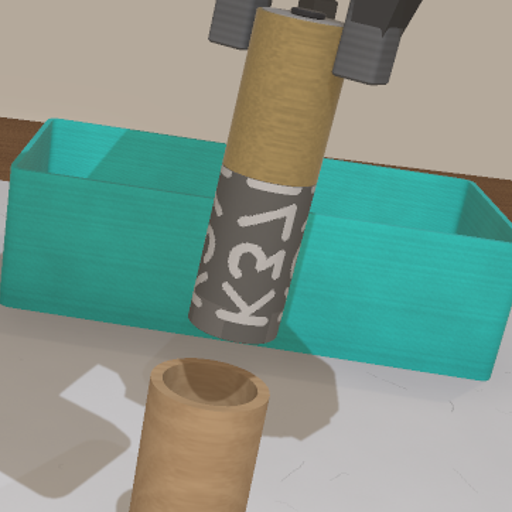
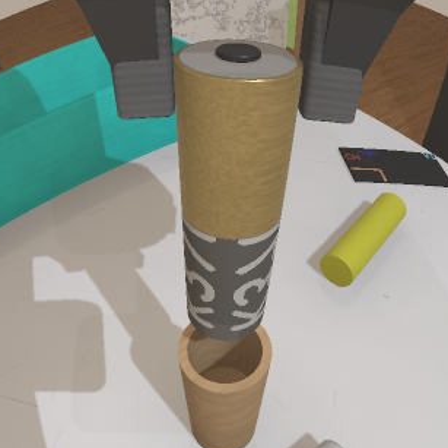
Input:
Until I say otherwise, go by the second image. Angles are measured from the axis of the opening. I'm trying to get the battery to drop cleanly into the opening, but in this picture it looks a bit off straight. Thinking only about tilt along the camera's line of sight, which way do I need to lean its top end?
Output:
Toward the camera
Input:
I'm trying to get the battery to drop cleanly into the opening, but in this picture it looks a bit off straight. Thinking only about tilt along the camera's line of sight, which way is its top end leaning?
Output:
Away from the camera
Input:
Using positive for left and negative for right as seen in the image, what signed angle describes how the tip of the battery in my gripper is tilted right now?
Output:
2°
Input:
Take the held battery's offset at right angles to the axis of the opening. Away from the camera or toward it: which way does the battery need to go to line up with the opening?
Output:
toward
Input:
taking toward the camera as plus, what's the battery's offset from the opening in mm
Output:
-4.9 mm
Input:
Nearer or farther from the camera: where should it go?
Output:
nearer
